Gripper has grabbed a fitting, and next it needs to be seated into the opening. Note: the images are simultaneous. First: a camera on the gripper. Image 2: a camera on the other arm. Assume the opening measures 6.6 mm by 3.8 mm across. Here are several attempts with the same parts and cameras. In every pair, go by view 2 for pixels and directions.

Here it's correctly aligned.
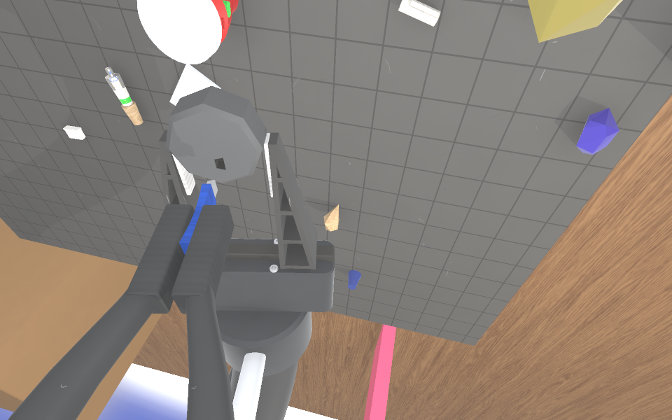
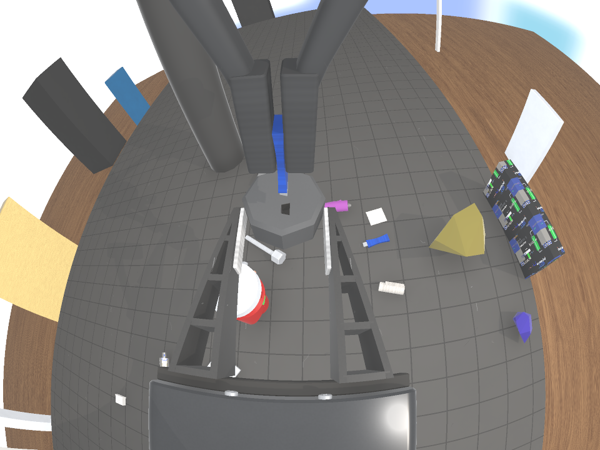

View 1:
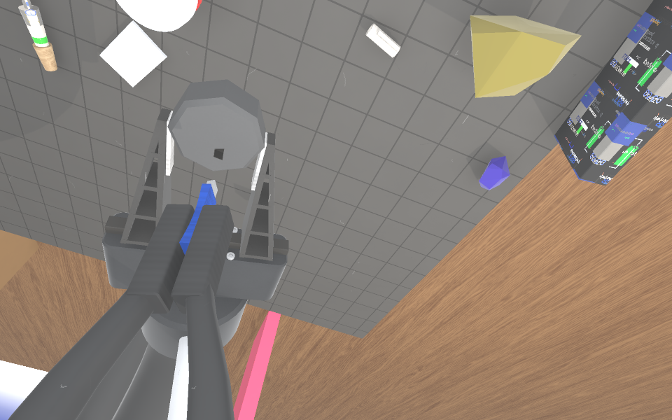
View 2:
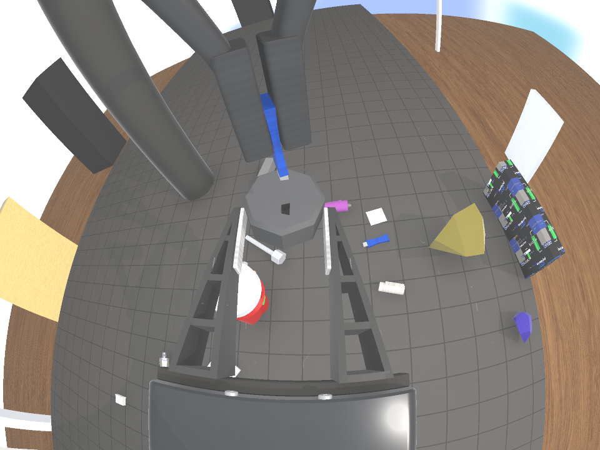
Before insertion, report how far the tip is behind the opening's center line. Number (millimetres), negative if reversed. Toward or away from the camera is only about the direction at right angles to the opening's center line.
+1.3

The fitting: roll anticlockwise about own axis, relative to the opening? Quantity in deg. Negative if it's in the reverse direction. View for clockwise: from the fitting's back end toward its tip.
+18

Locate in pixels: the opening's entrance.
(285, 208)

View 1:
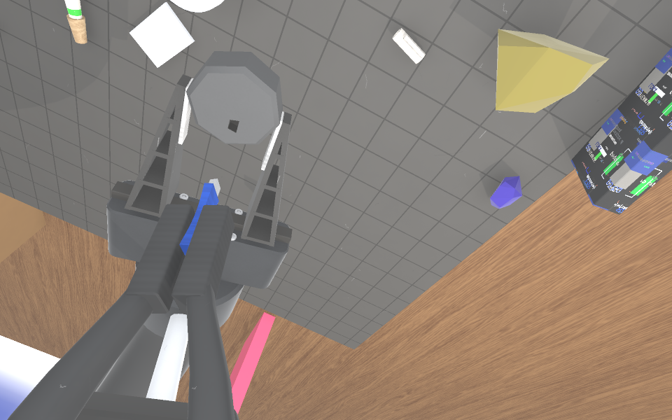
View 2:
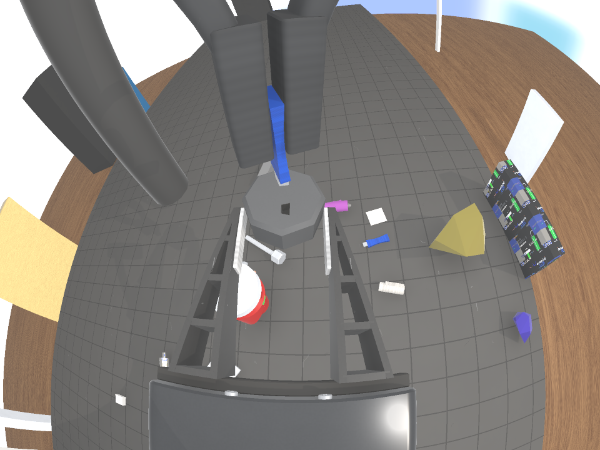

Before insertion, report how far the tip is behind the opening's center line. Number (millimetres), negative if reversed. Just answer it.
-8.3

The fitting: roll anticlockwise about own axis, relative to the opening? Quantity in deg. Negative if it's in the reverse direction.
+22

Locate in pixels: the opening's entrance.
(285, 208)

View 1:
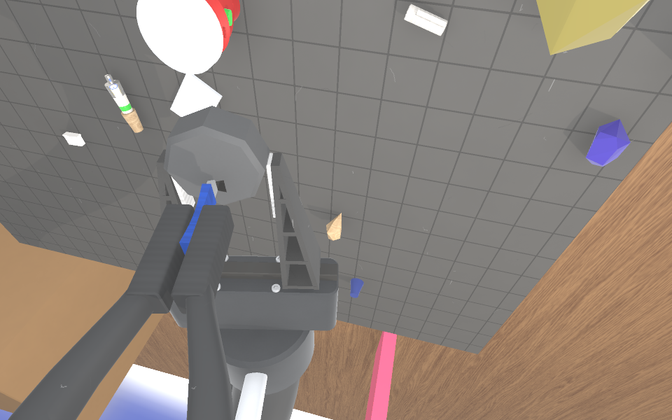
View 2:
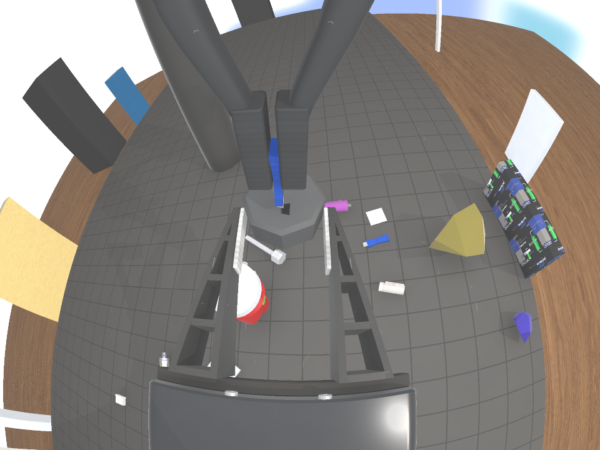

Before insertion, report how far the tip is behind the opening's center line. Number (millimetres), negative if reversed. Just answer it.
+2.4

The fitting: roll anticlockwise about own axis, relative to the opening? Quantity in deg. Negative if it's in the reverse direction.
0

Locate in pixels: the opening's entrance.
(285, 208)
